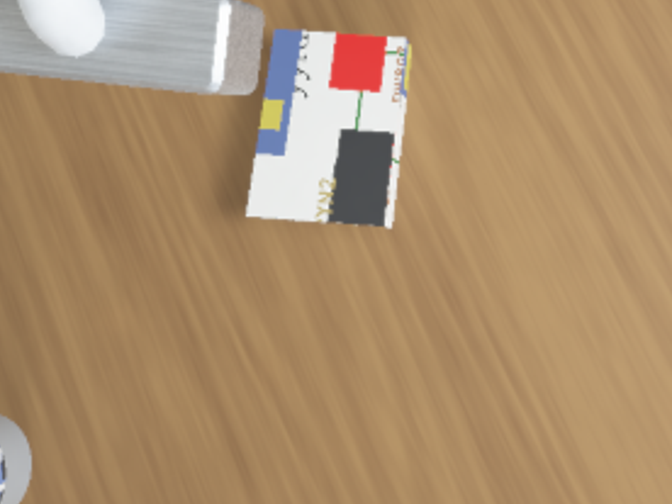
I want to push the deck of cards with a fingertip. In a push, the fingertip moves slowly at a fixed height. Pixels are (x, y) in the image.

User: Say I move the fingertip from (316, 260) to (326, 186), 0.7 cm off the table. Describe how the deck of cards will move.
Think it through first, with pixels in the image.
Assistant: In the image, it goes mostly up.
The center of mass is at (333, 128).
The push's line passes through the center of mass.
Pushing up, through the center of mass, slides it with almost no turn.
Answer: It slides along with almost no turn.
